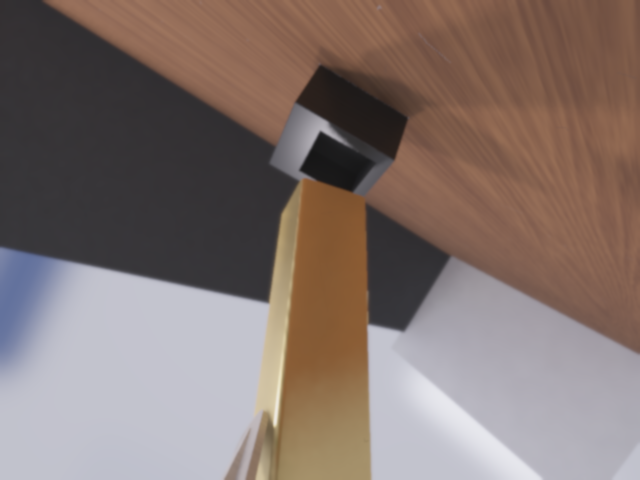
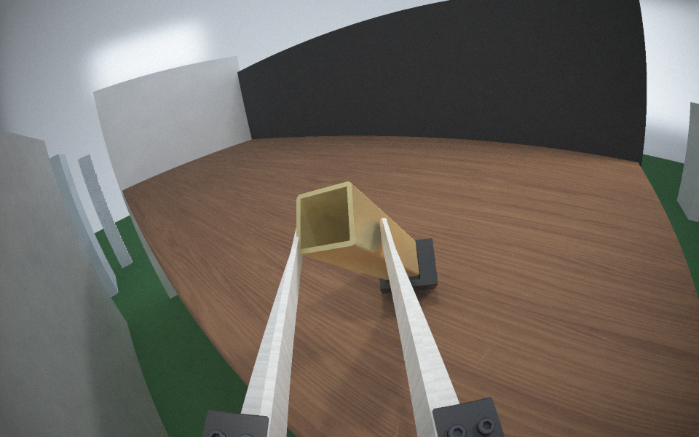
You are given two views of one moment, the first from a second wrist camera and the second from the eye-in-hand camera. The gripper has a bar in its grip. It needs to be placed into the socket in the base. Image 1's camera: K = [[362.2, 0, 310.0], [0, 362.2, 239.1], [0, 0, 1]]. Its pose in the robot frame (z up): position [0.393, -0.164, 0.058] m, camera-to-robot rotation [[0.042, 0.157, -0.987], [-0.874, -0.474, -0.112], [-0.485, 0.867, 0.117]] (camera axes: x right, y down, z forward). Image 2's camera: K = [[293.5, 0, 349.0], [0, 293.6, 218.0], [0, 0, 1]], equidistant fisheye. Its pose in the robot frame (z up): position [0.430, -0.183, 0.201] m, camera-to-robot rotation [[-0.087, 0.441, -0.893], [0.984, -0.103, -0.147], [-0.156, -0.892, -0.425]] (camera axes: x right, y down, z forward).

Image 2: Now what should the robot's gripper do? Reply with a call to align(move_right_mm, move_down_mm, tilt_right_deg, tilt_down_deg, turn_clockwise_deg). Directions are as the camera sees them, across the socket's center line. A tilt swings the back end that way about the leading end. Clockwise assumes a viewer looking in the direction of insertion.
align(1.8, -3.5, 15, -4, 0)
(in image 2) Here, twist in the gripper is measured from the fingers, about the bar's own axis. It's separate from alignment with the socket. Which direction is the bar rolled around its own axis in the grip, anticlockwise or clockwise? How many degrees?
Anticlockwise, 1°
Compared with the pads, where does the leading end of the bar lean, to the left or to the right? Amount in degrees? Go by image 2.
Right, 26°
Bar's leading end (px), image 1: (321, 207)
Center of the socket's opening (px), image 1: (335, 167)
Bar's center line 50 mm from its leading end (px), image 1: (315, 309)
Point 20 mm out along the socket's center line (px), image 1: (322, 193)
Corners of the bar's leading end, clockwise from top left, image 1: (302, 176), (366, 197), (337, 233), (280, 216)
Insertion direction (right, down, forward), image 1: [0.33, -0.75, 0.57]
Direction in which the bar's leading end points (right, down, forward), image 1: [0.07, -0.82, 0.56]
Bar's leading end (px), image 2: (399, 260)
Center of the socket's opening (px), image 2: (401, 264)
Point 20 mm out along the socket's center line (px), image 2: (401, 259)
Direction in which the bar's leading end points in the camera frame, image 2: [0.43, 0.28, 0.86]
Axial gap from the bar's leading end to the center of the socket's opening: 31.0 mm
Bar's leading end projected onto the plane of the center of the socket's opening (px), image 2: (400, 267)
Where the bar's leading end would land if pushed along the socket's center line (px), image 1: (341, 164)
